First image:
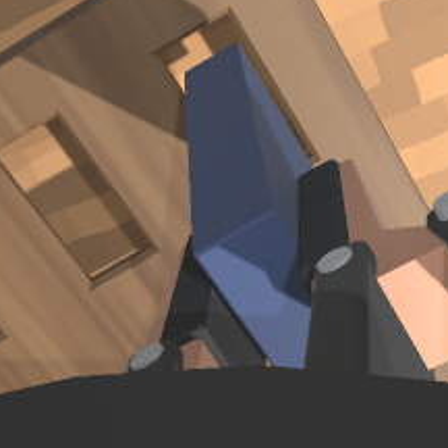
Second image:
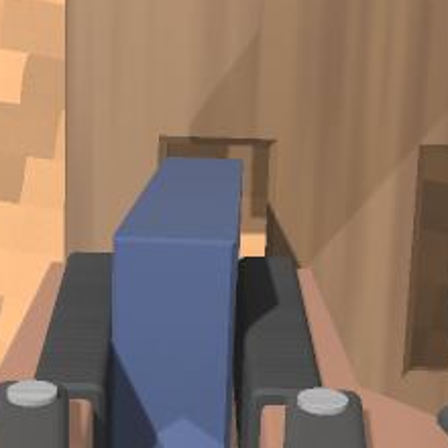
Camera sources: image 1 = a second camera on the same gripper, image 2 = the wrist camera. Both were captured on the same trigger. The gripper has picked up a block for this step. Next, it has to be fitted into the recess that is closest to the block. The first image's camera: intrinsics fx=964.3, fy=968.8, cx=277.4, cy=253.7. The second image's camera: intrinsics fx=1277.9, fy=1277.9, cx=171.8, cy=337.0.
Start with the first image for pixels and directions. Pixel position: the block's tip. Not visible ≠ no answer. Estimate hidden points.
[251, 121]

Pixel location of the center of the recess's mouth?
[238, 109]

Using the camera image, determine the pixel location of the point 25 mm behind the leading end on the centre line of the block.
[261, 168]

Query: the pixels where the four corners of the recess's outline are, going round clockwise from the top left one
[157, 56], [227, 14], [313, 158], [247, 195]

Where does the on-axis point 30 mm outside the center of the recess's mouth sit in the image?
[248, 162]

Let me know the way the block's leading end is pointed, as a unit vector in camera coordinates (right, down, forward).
[-0.10, -0.47, 0.88]

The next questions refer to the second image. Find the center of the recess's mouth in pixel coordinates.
[214, 257]

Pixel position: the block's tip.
[201, 258]

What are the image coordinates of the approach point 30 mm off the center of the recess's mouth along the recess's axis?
[207, 294]

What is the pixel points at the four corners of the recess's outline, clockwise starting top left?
[166, 143], [269, 147], [260, 366], [161, 361]

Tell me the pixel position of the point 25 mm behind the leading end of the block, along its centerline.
[194, 289]

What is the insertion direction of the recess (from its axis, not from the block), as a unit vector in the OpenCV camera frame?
[0.06, -0.25, 0.97]

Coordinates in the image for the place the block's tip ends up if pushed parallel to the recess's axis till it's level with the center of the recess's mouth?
[203, 250]

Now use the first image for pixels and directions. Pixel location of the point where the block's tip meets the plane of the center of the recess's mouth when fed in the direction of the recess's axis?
[248, 109]

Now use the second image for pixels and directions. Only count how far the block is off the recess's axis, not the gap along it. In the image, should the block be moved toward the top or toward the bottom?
Bottom

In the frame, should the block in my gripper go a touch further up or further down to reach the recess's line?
down

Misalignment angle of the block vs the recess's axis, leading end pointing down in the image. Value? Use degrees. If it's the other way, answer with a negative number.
0.4

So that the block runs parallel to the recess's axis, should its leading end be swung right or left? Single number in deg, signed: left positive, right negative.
-0.1

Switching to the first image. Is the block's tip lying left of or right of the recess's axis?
right

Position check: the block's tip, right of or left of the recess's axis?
right
